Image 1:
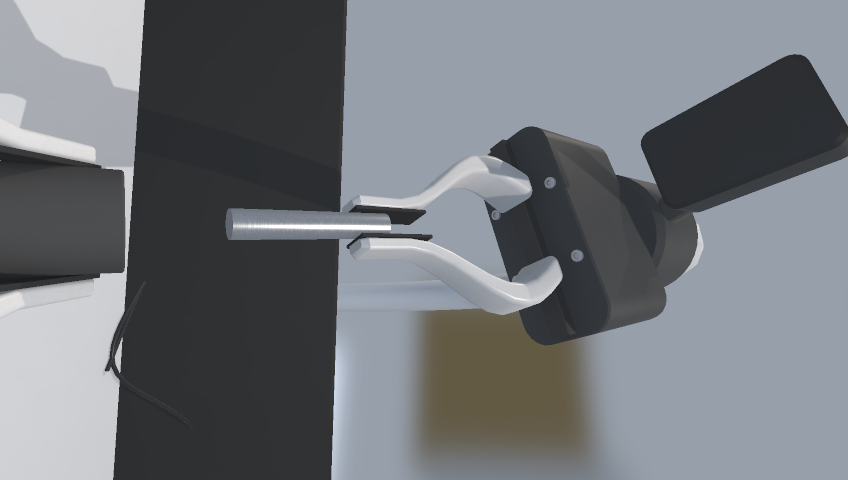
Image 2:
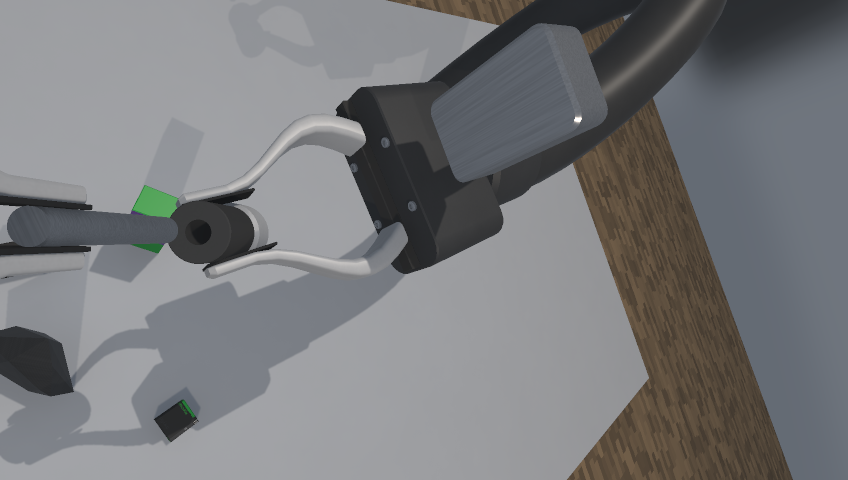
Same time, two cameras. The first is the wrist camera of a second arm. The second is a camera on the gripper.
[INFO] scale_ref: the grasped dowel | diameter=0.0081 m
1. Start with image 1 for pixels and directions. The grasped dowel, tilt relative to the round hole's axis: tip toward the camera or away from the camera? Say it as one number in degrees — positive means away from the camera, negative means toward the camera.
0
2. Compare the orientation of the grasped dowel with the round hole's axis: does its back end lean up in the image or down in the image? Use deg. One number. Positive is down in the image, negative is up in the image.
0
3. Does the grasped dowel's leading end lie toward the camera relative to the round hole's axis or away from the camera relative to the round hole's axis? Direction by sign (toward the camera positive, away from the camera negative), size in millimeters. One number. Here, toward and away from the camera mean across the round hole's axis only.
0.4
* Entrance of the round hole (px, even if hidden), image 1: [123, 221]
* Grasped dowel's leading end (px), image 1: [229, 224]
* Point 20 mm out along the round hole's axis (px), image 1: [221, 223]
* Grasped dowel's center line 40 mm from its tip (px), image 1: [367, 225]
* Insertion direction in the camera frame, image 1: [-0.80, 0.01, -0.60]
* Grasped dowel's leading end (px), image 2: [164, 230]
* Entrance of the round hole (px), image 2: [198, 232]
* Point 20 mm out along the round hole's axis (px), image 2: [166, 231]
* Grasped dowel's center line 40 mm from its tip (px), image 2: [55, 227]
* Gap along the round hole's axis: 21.7 mm
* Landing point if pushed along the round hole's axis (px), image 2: [199, 231]
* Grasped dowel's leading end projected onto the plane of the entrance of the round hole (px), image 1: [124, 222]
